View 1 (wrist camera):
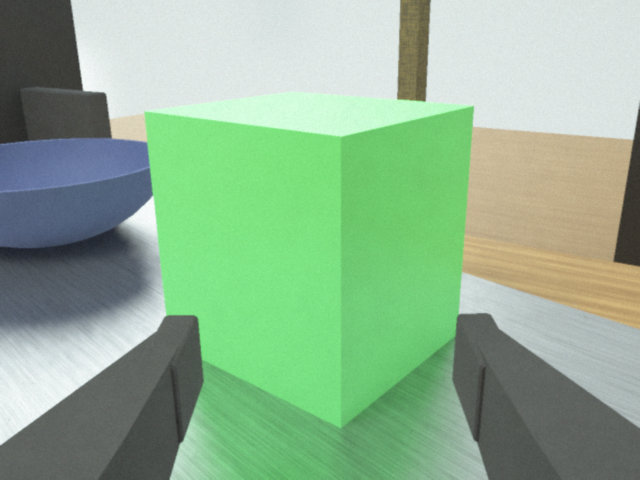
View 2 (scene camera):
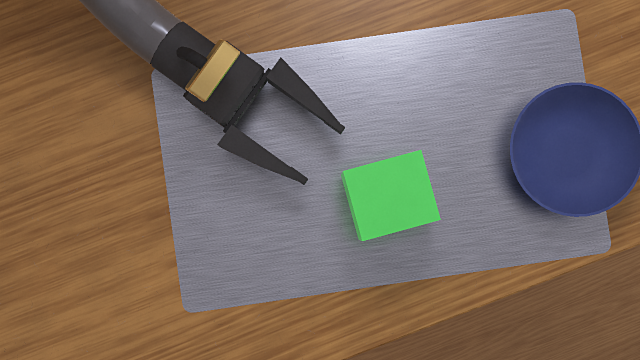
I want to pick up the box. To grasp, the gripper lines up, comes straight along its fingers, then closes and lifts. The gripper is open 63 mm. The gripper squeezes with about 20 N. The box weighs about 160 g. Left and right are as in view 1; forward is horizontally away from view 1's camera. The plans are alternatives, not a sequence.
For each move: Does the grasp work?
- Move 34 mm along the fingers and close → No.
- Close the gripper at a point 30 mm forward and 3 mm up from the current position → No.
